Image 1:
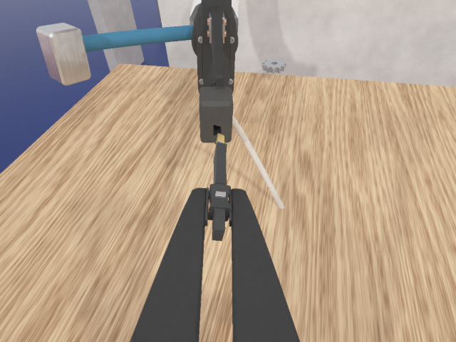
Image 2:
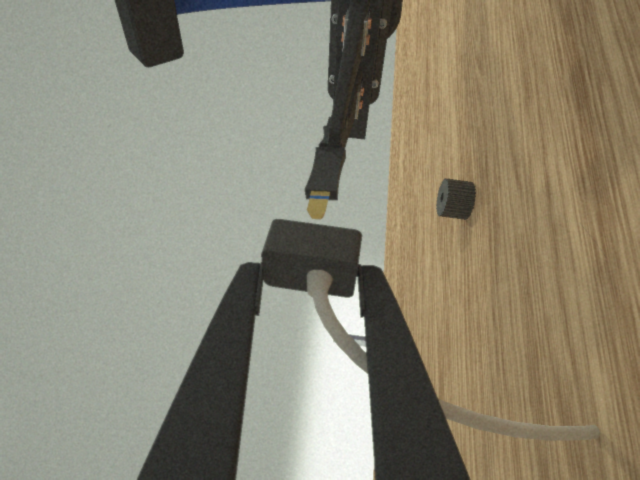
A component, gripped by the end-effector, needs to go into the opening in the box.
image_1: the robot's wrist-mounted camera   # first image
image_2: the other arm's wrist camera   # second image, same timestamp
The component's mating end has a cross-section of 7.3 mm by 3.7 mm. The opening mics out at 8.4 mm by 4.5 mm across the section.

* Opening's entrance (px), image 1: x=217, y=130
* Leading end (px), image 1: x=220, y=136
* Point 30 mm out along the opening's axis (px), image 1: x=218, y=168
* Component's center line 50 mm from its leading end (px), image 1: x=218, y=213
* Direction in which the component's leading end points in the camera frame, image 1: [0.00, -0.74, 0.67]
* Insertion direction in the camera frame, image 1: [-0.05, -0.74, 0.67]
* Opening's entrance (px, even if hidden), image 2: x=327, y=241
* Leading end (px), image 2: x=316, y=216
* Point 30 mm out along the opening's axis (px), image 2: x=338, y=185
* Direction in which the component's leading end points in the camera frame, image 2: [-0.16, 0.75, -0.64]
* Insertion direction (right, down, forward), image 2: [-0.16, 0.73, -0.67]
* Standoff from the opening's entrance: 12.5 mm
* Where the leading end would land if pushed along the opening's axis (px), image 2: x=310, y=241
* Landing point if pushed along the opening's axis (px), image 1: x=219, y=122
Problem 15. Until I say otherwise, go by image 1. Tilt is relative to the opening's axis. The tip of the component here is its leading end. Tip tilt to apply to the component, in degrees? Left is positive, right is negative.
+2°
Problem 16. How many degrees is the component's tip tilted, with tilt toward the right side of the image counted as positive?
2°
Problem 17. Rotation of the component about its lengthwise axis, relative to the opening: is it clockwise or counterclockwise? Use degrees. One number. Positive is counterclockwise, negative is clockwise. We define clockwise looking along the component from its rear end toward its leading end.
-7
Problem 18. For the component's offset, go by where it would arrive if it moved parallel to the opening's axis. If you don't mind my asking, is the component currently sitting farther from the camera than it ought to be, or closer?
closer
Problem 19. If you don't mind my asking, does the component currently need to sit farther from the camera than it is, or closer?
farther
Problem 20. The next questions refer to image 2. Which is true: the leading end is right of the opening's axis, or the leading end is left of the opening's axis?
Left
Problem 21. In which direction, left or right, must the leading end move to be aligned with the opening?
Right
